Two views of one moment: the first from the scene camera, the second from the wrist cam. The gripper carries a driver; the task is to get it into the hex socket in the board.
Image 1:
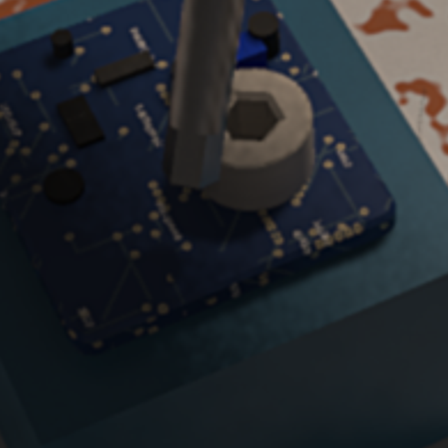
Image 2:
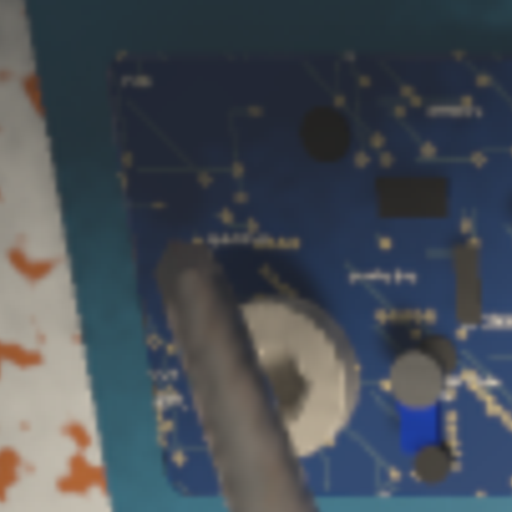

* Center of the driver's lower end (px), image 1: [189, 178]
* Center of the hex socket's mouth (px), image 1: [249, 116]
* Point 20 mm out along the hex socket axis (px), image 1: [242, 39]
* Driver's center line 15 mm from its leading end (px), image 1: [201, 93]
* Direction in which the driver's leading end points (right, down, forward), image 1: [-0.18, 0.90, 0.38]
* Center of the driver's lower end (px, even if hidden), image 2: [189, 271]
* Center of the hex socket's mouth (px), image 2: [270, 383]
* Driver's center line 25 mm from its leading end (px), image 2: [221, 360]
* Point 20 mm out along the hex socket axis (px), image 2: [236, 403]
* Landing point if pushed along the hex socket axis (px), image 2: [194, 270]
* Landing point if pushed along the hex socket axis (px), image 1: [190, 186]

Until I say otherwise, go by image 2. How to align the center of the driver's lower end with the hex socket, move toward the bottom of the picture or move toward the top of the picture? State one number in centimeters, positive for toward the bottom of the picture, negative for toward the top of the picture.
1.4

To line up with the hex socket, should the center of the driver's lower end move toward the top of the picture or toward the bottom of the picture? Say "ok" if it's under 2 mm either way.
Down

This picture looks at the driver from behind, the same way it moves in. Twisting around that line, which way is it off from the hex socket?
Clockwise.

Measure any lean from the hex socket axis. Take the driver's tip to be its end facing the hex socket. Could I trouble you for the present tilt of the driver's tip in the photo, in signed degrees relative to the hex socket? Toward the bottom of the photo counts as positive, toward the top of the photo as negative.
-20°

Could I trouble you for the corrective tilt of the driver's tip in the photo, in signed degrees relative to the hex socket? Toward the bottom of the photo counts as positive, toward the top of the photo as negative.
+20°
